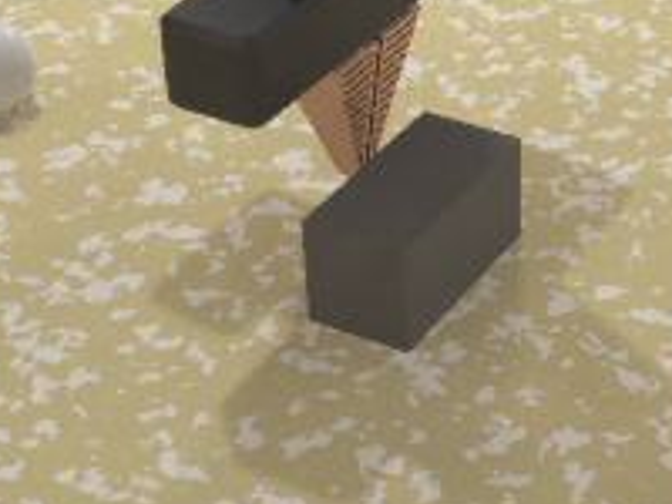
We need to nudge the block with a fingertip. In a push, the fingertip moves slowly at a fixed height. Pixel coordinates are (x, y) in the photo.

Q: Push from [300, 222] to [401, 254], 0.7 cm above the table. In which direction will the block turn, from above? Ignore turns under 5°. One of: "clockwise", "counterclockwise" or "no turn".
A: no turn
